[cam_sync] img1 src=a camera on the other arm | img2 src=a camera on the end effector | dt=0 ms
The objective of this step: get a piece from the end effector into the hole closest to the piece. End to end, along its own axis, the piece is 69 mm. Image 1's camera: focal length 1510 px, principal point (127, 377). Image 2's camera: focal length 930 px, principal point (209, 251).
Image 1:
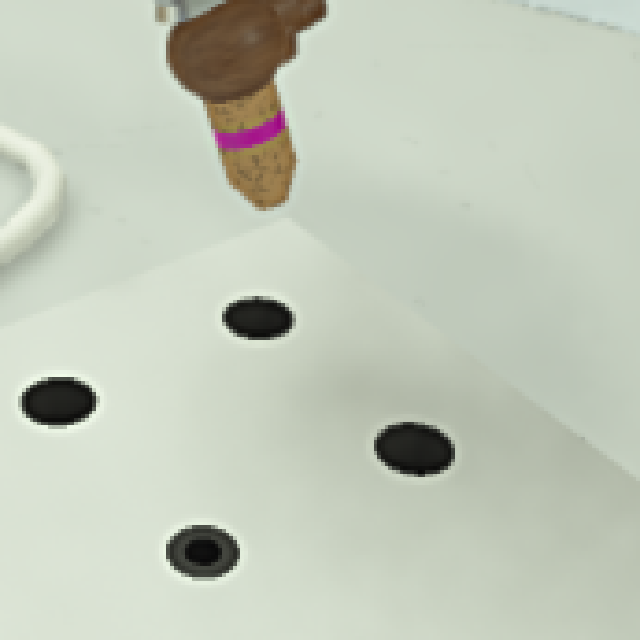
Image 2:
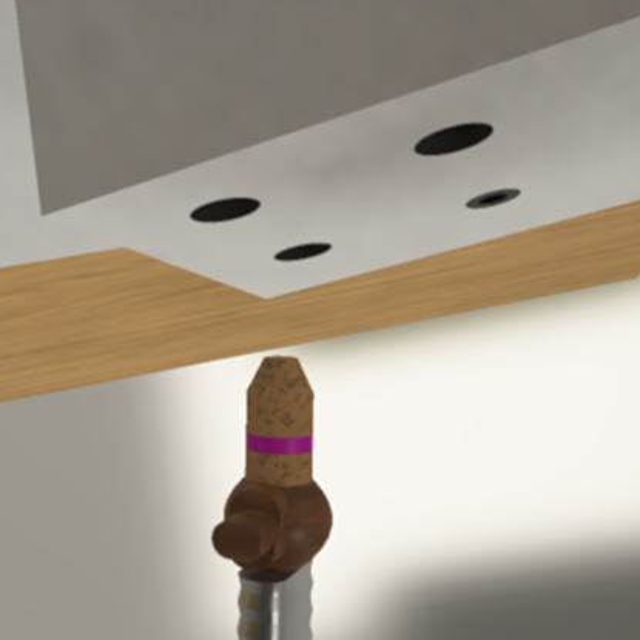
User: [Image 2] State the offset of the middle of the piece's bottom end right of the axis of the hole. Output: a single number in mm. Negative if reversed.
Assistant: 3

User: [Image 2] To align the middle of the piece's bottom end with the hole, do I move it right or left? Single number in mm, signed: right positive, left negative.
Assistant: -3

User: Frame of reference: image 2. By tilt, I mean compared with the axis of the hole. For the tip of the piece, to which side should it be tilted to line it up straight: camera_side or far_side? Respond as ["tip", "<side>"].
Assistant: ["tip", "far_side"]

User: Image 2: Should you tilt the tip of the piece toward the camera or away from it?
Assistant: away

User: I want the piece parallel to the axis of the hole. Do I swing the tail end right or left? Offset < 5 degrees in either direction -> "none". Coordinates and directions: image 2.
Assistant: Right

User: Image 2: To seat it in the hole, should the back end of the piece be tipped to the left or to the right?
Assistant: right
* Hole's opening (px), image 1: (258, 318)
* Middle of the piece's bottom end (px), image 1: (271, 201)
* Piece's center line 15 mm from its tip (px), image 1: (234, 75)
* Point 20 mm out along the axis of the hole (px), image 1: (267, 174)
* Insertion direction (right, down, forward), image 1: [0.01, 0.77, 0.63]
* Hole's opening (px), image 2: (225, 210)
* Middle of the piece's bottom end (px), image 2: (280, 357)
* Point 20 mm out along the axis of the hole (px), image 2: (254, 374)
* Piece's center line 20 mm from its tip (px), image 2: (277, 531)
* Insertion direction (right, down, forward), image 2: [-0.16, -0.95, 0.27]
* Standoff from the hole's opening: 19 mm
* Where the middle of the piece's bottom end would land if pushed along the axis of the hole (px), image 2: (252, 206)
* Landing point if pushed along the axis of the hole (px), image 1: (262, 335)

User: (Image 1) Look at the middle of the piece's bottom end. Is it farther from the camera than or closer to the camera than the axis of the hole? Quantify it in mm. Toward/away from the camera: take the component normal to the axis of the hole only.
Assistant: 3 mm closer

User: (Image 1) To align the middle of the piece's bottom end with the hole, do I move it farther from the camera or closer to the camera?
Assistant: Farther
